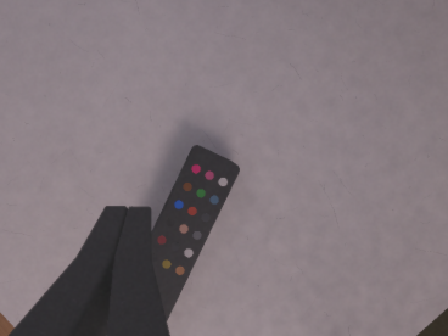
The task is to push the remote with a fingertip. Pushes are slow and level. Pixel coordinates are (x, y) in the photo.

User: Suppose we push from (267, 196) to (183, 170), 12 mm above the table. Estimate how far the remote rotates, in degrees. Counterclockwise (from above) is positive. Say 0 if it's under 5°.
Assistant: 29
